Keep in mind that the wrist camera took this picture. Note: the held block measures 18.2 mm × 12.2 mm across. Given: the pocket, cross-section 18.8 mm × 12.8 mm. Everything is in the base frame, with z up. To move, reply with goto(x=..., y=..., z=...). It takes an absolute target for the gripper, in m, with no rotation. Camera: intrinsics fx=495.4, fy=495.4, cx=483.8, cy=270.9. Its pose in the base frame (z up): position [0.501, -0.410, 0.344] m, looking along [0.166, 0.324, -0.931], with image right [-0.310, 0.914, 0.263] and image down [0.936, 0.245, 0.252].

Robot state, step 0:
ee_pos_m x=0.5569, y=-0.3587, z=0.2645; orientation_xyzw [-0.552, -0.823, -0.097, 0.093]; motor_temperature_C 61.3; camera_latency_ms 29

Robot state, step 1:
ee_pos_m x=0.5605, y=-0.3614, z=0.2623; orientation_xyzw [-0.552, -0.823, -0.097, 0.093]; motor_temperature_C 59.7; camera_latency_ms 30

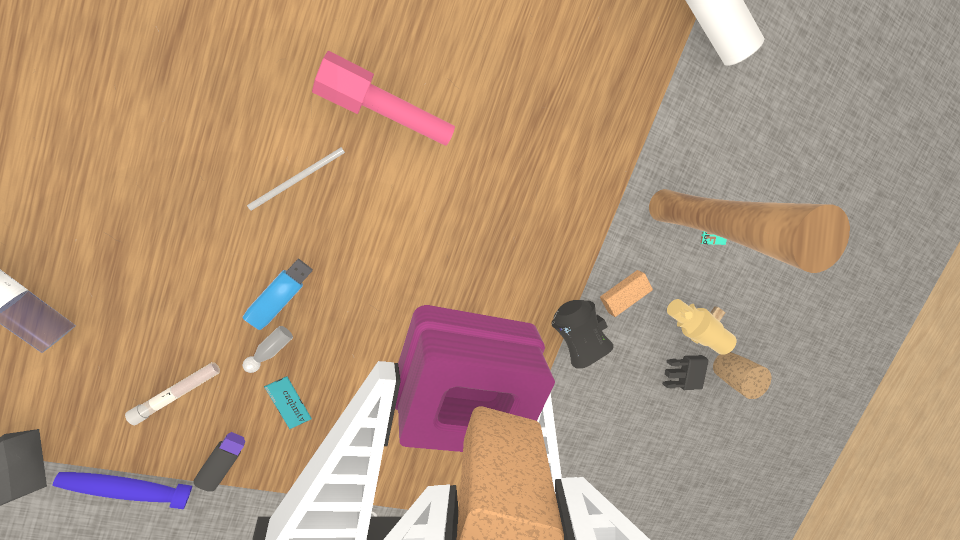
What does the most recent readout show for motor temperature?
59.7 C
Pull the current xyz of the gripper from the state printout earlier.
x=0.5605, y=-0.3614, z=0.2623
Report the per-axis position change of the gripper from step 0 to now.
x=0.0036, y=-0.0027, z=-0.0022
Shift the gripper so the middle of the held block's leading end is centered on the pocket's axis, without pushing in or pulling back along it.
goto(x=0.5596, y=-0.3678, z=0.2625)
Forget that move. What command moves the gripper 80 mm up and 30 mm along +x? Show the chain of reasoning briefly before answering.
Now at x=0.5605, y=-0.3614, z=0.2623
Move by x=0.0300, y=0.0000, z=0.0800
x: 0.5605 + 0.0300 = 0.5905
y: -0.3614 + 0.0000 = -0.3614
z: 0.2623 + 0.0800 = 0.3423
So: goto(x=0.5905, y=-0.3614, z=0.3423)
